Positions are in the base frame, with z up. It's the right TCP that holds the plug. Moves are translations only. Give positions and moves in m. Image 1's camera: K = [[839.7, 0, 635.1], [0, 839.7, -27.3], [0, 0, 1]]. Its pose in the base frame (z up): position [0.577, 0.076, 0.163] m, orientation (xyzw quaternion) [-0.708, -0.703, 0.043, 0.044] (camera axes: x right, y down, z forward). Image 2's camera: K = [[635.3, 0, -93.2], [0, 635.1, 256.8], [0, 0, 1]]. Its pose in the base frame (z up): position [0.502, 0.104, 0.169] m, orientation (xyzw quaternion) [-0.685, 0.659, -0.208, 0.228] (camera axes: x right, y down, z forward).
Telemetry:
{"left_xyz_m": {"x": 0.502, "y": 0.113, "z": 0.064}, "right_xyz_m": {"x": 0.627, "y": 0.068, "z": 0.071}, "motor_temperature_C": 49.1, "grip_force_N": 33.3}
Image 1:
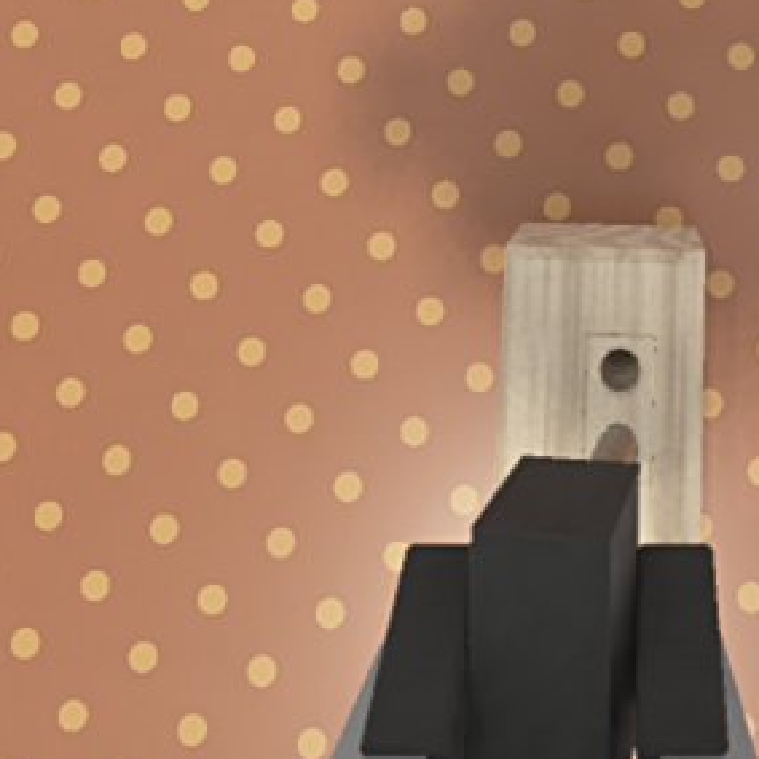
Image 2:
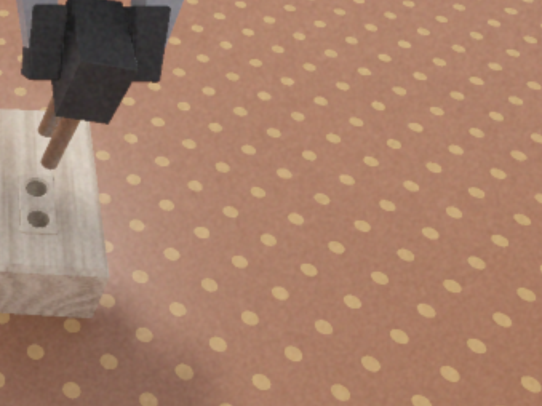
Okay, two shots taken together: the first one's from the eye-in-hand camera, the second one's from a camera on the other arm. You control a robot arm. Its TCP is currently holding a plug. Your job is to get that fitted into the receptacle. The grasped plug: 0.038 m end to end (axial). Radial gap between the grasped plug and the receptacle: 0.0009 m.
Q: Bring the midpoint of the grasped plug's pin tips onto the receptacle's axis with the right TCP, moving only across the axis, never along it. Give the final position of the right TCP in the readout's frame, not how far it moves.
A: {"x": 0.625, "y": 0.068, "z": 0.071}

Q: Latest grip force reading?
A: 33.3 N
